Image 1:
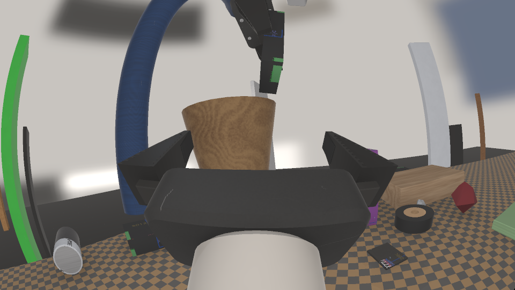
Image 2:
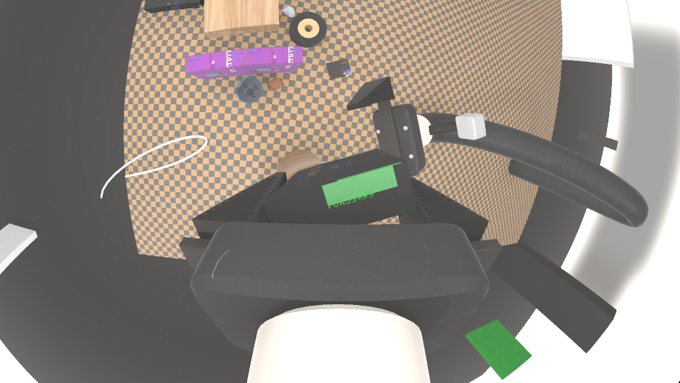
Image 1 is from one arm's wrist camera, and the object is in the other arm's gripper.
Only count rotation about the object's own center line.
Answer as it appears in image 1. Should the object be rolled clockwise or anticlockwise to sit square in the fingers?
anticlockwise

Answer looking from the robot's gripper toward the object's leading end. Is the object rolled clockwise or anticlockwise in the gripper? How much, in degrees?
anticlockwise, 17°

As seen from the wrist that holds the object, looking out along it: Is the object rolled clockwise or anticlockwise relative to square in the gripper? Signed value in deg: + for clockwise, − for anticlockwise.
-17

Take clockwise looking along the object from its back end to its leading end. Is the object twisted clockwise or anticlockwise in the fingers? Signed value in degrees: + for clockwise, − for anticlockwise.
-17
